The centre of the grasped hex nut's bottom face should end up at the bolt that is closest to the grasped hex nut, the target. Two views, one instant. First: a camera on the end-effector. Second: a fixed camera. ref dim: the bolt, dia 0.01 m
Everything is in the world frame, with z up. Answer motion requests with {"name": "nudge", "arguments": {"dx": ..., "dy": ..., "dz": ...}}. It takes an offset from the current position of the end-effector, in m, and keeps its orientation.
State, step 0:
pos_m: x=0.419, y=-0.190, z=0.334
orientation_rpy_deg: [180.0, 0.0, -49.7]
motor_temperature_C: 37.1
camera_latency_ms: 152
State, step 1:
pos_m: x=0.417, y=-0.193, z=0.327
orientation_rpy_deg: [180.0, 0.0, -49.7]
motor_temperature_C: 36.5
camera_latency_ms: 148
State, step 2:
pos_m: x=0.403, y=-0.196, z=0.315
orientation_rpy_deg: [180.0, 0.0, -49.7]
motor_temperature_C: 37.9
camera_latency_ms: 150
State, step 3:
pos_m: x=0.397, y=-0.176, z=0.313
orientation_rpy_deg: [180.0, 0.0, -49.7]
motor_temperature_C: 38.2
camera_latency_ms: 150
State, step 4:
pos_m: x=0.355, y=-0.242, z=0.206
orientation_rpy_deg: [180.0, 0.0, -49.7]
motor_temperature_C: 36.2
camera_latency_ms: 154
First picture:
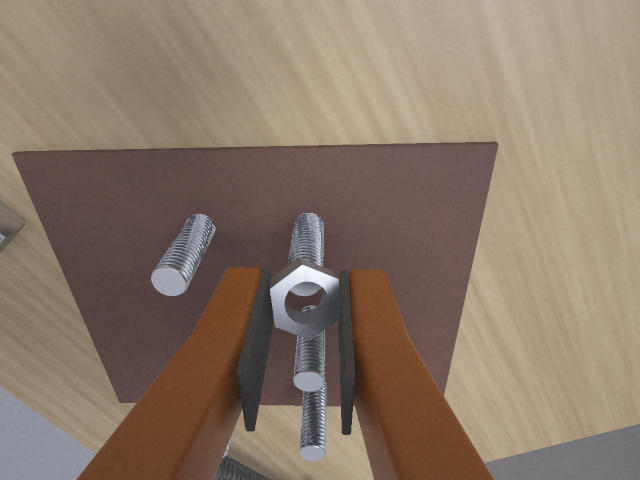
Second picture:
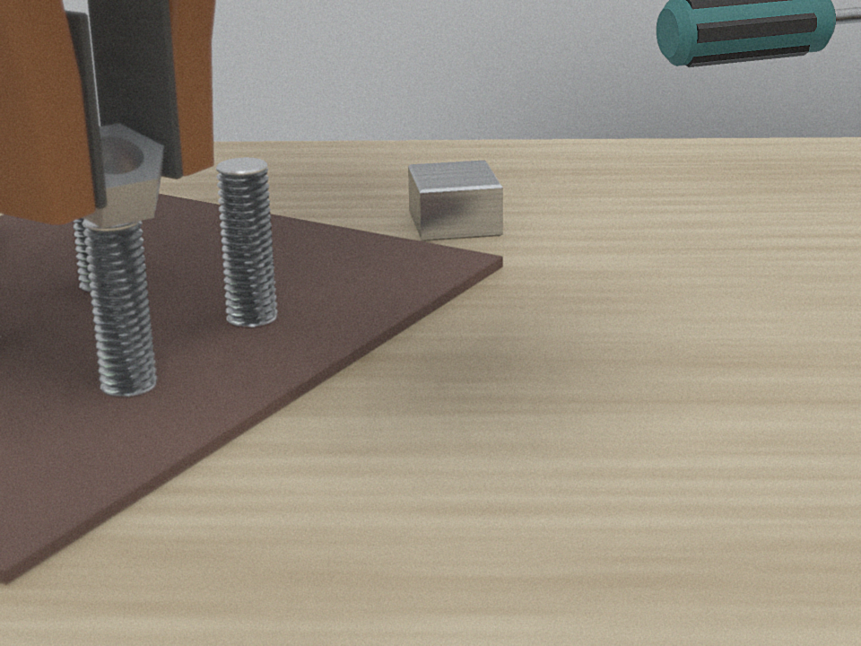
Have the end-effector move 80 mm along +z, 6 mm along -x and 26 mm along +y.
{"name": "nudge", "arguments": {"dx": -0.006, "dy": 0.026, "dz": 0.080}}
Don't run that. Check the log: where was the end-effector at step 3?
x=0.397, y=-0.176, z=0.313
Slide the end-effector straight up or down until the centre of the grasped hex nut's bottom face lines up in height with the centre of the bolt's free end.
{"name": "nudge", "arguments": {"dx": 0.000, "dy": 0.000, "dz": -0.004}}
